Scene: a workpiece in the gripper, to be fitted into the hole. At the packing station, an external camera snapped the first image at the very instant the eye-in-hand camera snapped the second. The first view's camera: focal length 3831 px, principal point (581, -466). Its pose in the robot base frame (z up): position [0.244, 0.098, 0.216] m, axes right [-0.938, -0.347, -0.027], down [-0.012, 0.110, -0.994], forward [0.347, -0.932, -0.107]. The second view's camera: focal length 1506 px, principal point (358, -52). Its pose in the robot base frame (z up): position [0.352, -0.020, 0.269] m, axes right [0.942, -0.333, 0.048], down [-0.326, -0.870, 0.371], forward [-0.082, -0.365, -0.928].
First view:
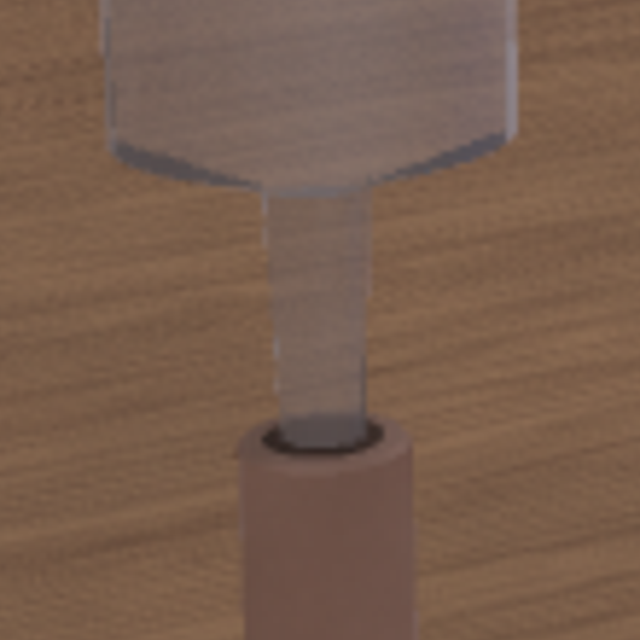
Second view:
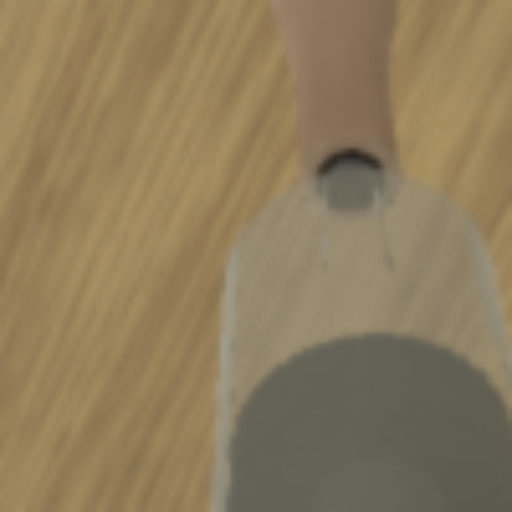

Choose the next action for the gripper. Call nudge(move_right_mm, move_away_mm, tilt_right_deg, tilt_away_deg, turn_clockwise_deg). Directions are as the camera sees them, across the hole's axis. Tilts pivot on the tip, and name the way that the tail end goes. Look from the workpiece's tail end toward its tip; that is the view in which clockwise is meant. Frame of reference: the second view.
nudge(0.0, 0.0, 0, 0, 0)
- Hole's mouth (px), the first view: (324, 436)
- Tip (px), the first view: (323, 433)
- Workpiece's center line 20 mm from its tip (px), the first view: (311, 84)
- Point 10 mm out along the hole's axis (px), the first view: (317, 262)
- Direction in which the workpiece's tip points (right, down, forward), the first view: [0.03, 0.99, 0.11]
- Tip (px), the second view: (350, 181)
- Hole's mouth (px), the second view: (350, 180)
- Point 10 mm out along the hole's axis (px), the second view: (355, 238)
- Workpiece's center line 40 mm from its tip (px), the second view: (374, 471)
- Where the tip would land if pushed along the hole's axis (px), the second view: (350, 180)
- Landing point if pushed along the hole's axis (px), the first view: (324, 436)
